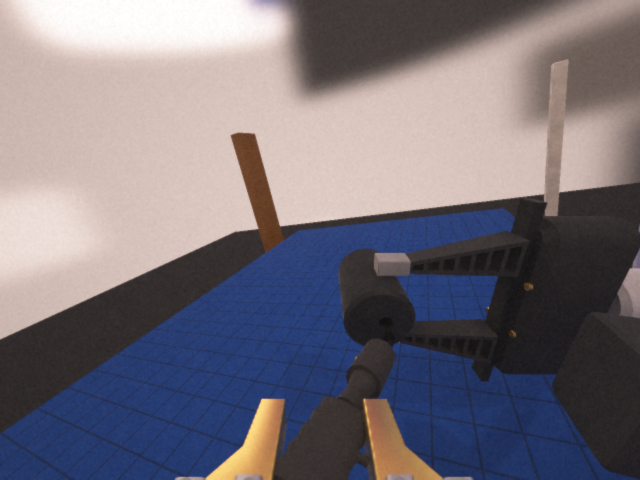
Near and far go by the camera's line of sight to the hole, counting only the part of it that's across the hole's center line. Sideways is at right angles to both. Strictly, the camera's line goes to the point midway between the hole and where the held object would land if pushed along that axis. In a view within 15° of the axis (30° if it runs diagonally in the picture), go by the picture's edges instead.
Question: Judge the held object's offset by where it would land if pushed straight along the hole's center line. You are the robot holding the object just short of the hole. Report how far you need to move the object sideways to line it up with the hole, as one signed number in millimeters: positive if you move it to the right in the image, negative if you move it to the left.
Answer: +1.0 mm

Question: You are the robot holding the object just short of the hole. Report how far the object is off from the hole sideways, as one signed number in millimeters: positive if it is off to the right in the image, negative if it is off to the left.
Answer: -1.0 mm

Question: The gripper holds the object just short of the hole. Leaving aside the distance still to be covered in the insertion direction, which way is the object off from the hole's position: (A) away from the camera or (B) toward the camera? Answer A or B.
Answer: A

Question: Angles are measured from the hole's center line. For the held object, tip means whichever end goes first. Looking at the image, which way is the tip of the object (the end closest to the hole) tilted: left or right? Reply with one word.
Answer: right

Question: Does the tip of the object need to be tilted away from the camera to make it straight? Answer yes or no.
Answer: no

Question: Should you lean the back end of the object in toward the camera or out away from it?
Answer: away
